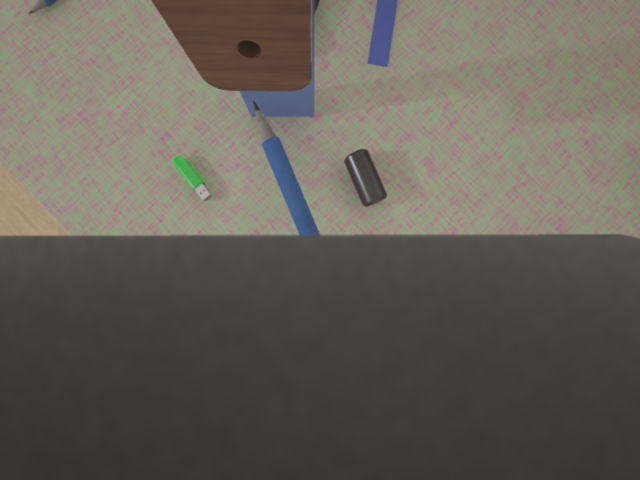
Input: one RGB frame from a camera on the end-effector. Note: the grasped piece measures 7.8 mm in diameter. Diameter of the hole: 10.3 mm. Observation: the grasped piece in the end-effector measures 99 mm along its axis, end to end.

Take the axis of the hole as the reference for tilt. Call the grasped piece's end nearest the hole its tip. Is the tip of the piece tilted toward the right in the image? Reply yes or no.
no
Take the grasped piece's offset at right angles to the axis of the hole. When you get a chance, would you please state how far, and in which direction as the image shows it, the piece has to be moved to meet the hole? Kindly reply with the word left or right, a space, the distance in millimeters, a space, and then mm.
left 2 mm
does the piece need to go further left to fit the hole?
yes
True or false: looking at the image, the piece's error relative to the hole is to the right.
True
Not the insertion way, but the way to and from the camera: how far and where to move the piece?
4 mm farther from the camera
